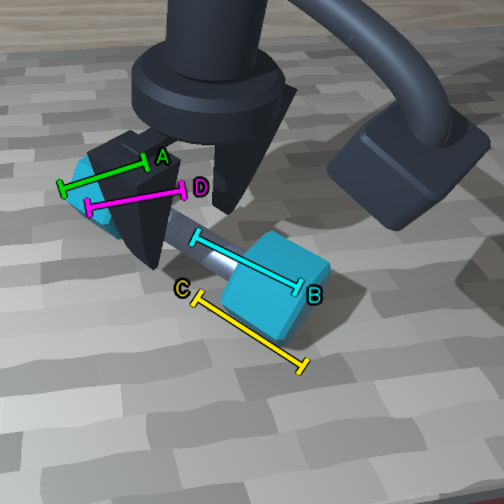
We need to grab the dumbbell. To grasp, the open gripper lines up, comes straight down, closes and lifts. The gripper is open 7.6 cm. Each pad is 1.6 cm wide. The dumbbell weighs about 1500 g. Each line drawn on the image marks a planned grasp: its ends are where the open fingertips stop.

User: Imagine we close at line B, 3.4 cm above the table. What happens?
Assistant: A finger hits the dumbbell on the way in.
